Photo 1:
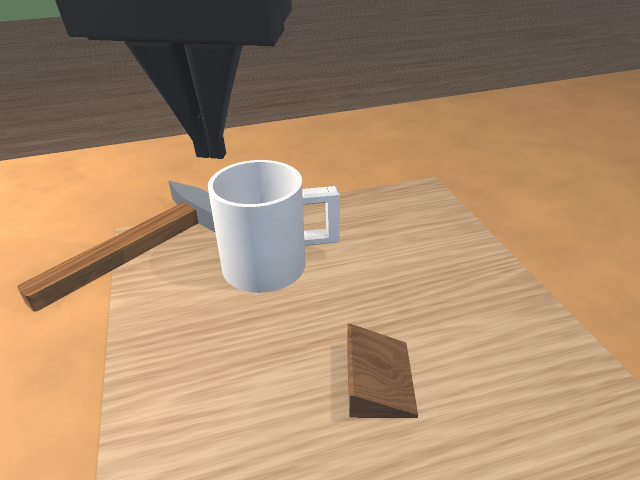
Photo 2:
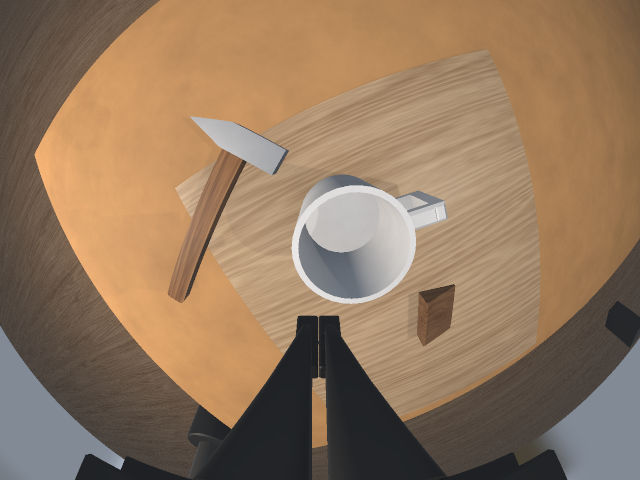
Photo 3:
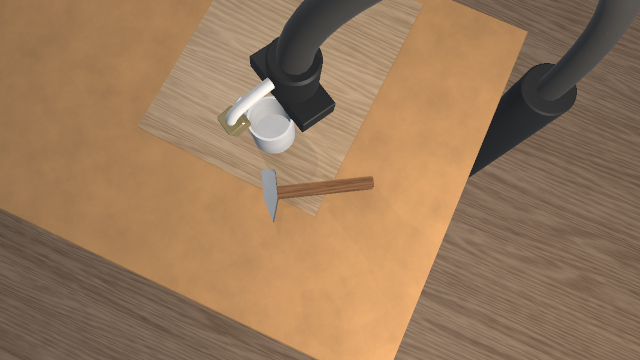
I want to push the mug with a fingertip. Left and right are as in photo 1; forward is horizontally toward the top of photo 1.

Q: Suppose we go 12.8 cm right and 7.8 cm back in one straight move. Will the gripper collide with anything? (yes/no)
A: no
